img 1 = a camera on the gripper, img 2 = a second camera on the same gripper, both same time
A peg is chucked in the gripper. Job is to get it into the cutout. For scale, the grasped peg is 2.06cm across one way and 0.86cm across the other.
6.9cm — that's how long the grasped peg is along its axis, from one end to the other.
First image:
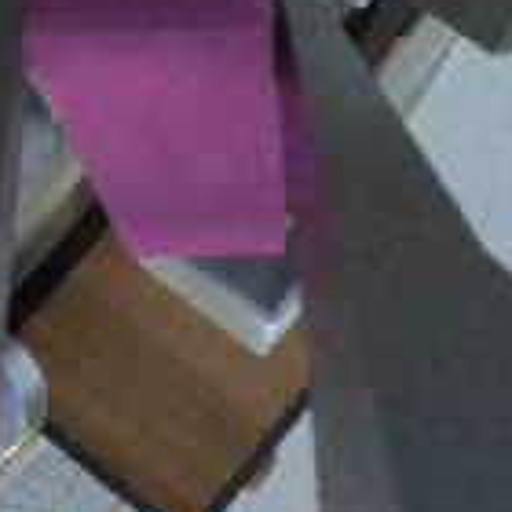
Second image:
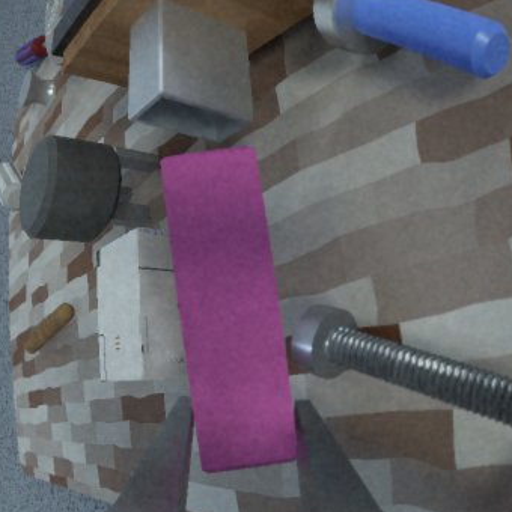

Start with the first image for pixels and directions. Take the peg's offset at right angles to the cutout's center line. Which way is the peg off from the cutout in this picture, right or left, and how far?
Left, 3 mm

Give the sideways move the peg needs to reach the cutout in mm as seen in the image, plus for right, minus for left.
+3 mm

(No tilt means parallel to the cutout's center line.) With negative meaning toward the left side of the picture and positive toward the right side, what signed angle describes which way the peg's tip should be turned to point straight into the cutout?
-5°

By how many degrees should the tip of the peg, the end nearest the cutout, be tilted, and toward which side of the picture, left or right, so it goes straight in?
5° to the left

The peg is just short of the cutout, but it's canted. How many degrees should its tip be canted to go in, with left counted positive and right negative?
+5°

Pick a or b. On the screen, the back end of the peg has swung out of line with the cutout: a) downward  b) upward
b

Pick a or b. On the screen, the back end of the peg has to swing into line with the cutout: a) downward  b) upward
a

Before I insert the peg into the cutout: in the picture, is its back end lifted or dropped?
Lifted

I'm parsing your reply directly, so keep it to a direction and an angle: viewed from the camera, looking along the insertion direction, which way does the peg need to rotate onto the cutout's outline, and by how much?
clockwise 39°

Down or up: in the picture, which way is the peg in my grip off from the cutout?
down

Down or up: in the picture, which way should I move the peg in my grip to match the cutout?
up

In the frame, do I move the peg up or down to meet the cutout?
up
